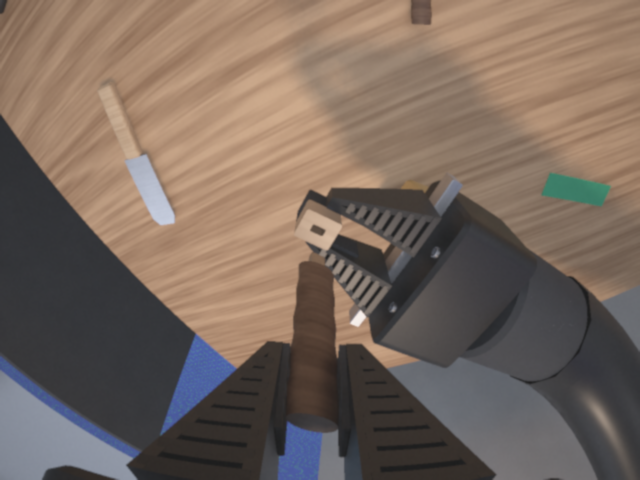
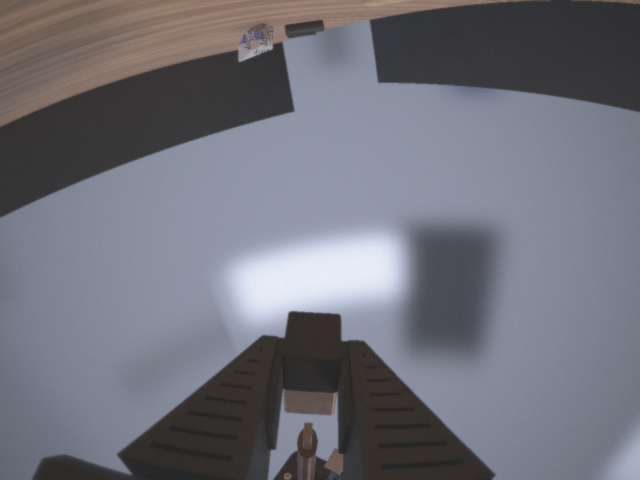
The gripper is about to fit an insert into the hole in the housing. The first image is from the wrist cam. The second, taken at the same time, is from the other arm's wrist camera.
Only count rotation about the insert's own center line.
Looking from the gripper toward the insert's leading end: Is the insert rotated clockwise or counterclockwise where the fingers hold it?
Clockwise
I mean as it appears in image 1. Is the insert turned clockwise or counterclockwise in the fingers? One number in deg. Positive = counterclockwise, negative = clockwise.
-26
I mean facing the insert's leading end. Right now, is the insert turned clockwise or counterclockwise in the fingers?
Counterclockwise
